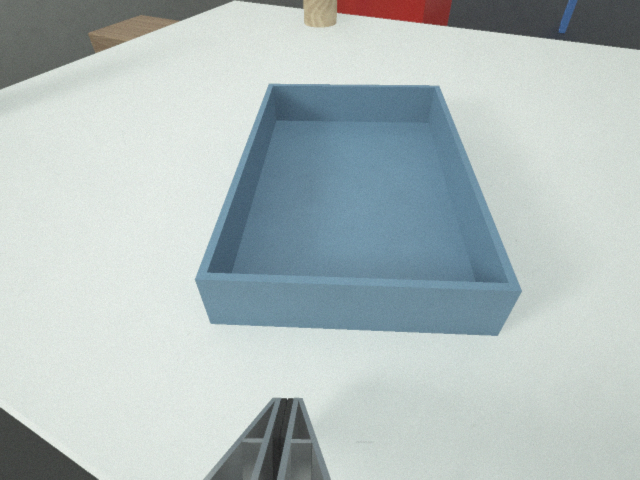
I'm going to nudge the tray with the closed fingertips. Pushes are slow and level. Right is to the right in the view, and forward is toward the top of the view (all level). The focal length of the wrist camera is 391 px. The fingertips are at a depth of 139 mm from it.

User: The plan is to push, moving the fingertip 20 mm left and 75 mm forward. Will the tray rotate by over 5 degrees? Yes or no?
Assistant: Yes

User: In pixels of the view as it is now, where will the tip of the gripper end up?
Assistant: (255, 264)

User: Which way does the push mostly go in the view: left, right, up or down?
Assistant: up

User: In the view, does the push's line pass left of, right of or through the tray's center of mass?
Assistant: Left of it
